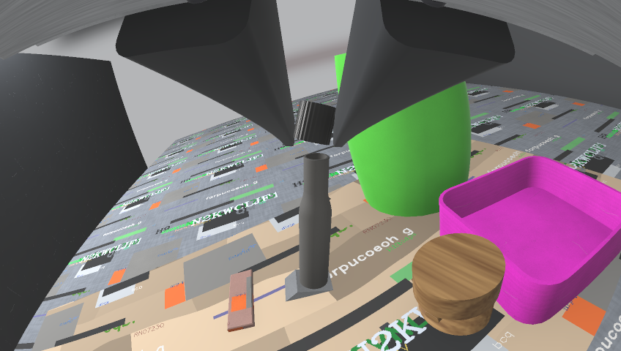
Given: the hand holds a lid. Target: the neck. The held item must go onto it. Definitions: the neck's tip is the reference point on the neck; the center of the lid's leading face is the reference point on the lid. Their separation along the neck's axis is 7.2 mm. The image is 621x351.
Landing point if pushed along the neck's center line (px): [310, 154]
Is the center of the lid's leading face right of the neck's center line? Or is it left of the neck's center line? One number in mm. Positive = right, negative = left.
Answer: -3.0
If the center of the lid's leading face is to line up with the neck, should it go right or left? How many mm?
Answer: 3.0 mm right
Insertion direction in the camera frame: [-0.01, 0.93, 0.36]
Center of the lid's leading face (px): [311, 141]
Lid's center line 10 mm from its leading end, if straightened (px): [311, 121]
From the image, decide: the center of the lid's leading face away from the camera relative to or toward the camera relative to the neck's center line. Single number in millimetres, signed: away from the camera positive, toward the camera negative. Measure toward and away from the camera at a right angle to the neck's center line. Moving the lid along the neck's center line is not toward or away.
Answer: 3.2
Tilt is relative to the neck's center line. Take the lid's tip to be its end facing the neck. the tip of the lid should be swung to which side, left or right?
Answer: right
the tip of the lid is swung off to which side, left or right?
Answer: left
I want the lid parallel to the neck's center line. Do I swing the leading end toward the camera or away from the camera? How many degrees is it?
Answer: 10.6 degrees away
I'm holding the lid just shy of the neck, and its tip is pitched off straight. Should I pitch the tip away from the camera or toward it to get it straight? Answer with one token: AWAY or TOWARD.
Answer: AWAY
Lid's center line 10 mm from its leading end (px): [315, 122]
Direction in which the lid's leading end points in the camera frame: [-0.21, 0.96, 0.18]
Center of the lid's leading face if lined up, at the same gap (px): [316, 142]
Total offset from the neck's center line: 4.4 mm
